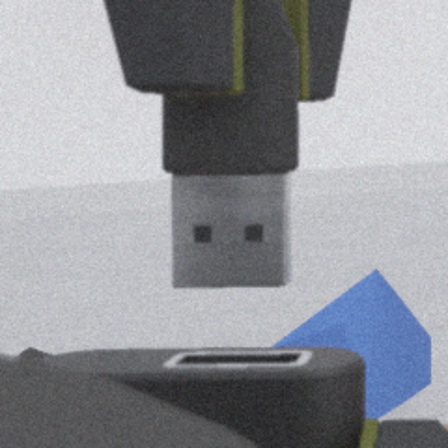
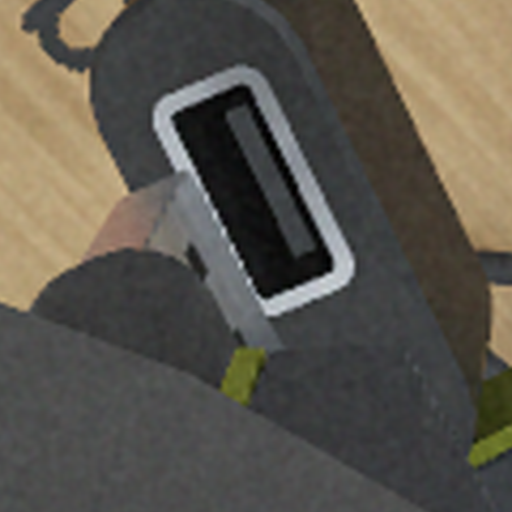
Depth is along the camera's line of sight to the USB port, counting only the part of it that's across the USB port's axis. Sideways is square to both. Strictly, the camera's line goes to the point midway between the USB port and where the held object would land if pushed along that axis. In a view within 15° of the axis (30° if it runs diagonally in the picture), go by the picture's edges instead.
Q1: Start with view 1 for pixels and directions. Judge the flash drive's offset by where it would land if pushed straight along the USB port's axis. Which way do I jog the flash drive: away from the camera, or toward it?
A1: toward
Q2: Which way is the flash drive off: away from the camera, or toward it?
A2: away
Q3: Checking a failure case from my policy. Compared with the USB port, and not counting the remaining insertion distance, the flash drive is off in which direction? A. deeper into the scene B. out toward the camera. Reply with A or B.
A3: A
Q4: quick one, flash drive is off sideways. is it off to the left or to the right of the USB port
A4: to the left
